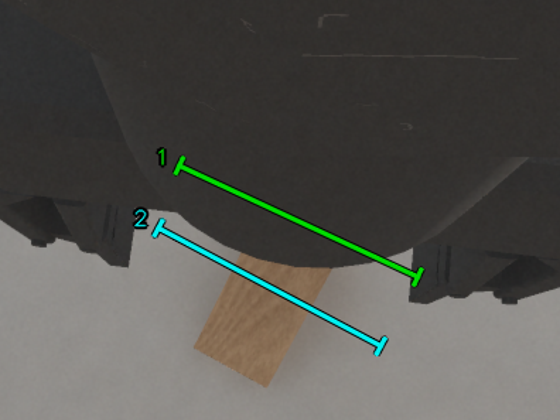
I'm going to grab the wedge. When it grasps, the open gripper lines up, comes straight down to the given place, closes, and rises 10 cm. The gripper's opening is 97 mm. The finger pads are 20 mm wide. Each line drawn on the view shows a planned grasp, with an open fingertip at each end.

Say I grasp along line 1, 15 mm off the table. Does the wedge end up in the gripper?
Yes.
